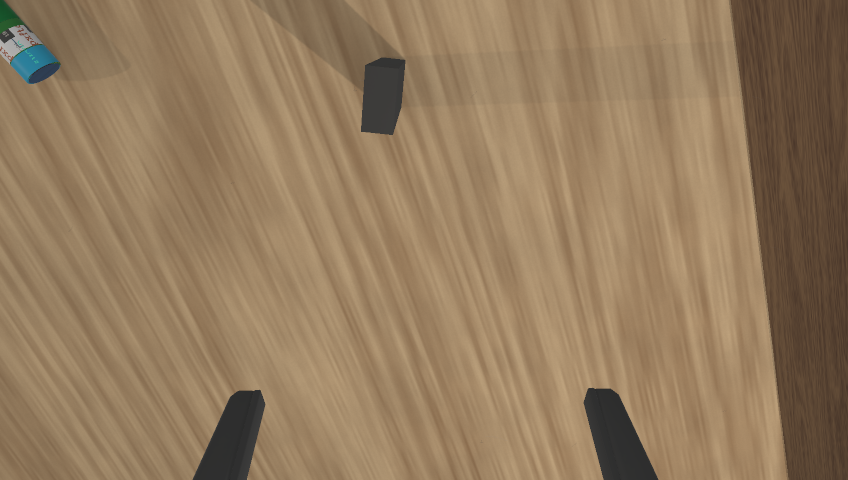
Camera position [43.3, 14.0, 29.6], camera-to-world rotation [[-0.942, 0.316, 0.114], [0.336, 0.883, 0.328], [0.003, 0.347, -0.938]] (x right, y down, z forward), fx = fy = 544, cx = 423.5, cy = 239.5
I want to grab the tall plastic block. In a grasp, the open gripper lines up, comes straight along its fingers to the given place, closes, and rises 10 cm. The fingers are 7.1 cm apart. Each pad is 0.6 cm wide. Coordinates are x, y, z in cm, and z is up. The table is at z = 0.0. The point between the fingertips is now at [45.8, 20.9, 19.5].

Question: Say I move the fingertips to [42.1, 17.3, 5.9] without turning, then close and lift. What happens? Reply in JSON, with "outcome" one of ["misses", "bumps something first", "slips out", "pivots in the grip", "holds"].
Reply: {"outcome": "bumps something first"}
